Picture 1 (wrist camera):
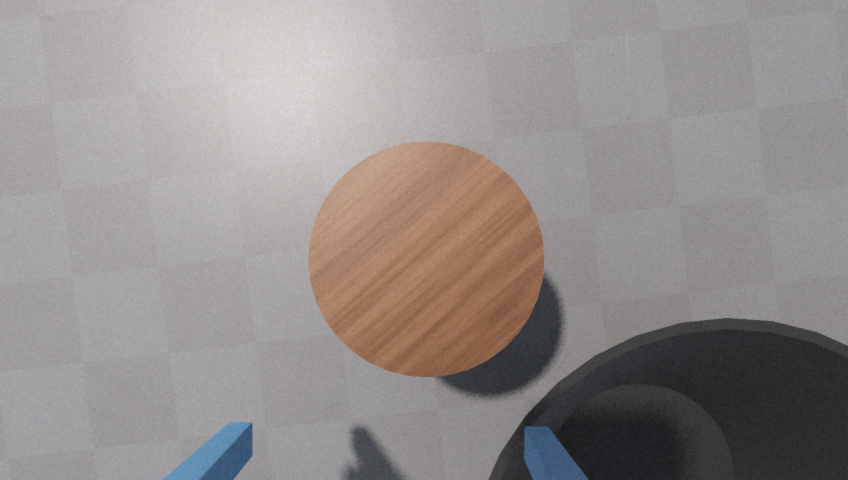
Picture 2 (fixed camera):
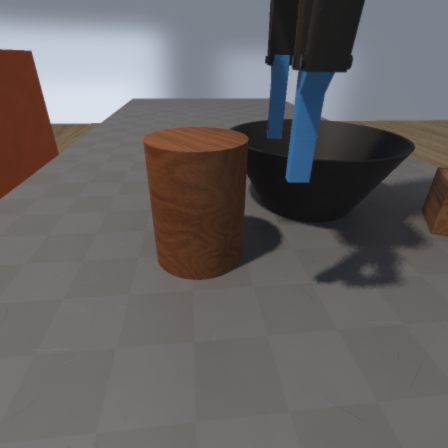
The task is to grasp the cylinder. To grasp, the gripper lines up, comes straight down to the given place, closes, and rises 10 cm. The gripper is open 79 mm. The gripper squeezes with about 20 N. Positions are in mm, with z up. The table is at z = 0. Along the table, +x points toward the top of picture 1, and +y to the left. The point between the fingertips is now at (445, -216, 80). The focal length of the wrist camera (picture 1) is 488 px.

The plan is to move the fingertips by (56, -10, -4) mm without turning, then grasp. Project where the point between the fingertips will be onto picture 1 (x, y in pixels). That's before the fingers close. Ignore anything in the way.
(421, 248)

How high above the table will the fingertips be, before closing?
76 mm

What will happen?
It's held firmly, and lifts cleanly.
